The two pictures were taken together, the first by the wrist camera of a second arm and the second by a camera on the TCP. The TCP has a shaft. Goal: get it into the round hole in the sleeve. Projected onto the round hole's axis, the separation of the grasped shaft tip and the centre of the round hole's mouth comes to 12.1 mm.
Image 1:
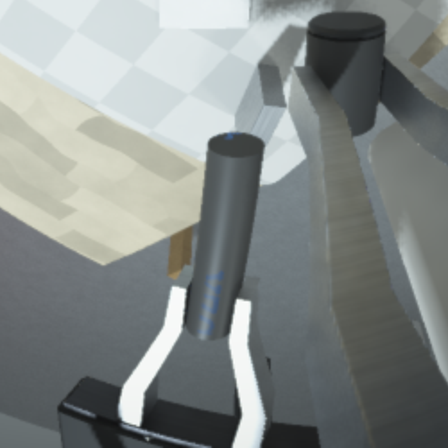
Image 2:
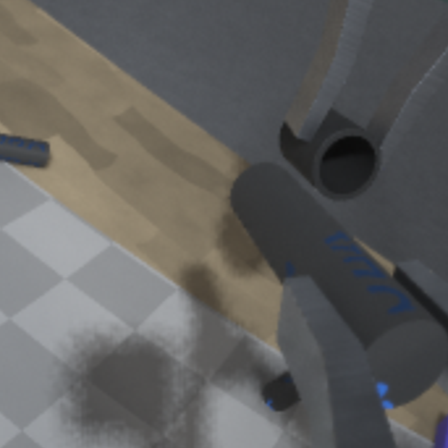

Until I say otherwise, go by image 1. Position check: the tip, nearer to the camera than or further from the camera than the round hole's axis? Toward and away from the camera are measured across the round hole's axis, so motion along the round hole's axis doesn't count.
further
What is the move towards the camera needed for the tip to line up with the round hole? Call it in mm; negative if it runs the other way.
4.9
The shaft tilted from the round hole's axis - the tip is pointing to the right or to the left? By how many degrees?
right, 1°
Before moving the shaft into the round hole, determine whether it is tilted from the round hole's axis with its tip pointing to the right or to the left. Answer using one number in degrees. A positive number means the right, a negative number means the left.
1
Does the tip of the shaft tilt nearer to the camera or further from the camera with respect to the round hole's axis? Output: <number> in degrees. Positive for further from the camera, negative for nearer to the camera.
1
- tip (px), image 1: (236, 144)
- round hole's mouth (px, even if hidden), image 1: (337, 122)
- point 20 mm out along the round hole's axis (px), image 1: (329, 175)
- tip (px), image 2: (262, 193)
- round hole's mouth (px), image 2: (347, 165)
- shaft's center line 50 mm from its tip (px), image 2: (323, 268)
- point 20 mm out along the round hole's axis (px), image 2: (375, 187)
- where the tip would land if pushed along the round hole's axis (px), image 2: (250, 179)
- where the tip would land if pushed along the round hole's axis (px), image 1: (238, 112)
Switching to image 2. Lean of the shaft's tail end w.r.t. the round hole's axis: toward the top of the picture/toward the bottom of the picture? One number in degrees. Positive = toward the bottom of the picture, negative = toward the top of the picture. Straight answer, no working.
-1
